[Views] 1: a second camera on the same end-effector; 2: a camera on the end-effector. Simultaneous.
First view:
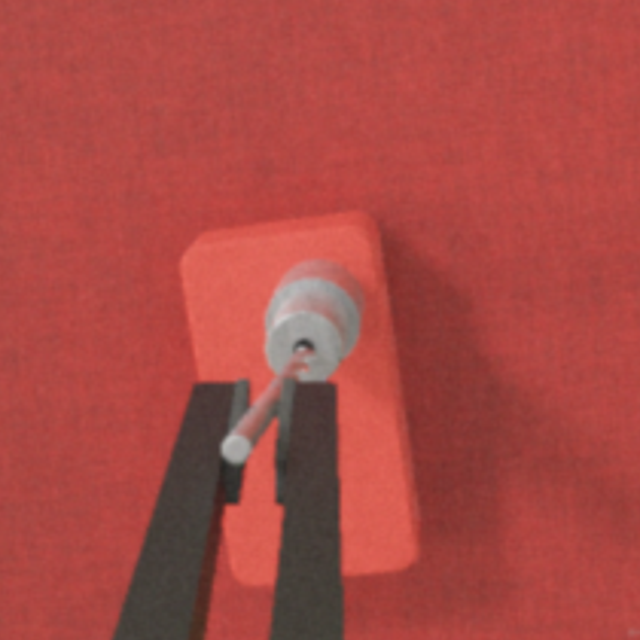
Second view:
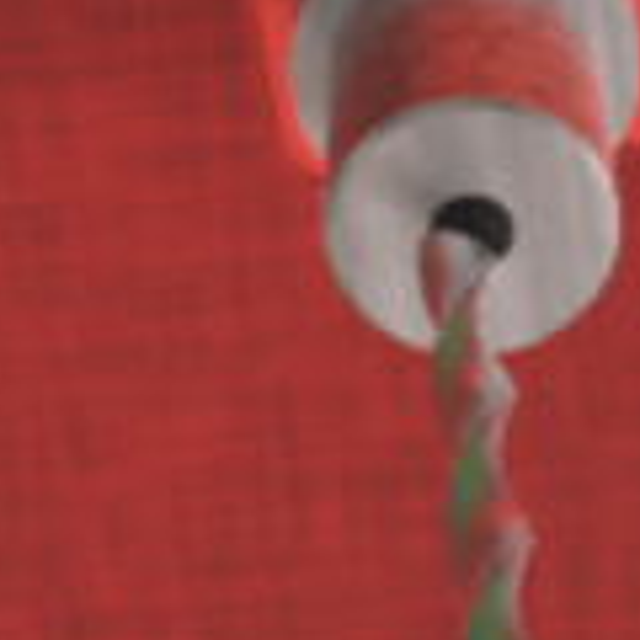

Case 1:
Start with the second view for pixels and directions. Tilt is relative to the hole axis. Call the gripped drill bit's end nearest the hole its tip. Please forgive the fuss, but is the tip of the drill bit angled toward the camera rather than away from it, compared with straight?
Yes

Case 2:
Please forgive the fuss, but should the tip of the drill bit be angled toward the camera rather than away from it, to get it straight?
No

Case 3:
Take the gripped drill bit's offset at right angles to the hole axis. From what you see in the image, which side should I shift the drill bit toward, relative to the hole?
The right

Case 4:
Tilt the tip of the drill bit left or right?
Right

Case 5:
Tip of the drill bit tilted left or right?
Left

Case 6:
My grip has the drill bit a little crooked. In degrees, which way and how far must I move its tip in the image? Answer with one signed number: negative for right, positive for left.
-3°
